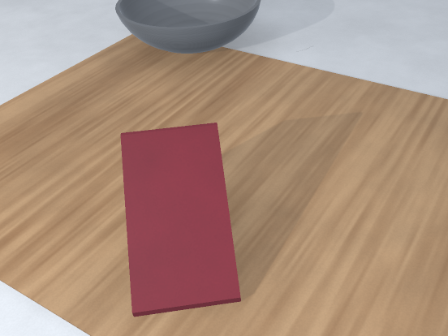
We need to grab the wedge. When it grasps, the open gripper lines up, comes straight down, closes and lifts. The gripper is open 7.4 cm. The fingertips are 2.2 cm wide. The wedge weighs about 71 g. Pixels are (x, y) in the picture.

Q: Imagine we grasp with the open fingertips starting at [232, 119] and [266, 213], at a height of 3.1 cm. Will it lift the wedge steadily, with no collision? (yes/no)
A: no
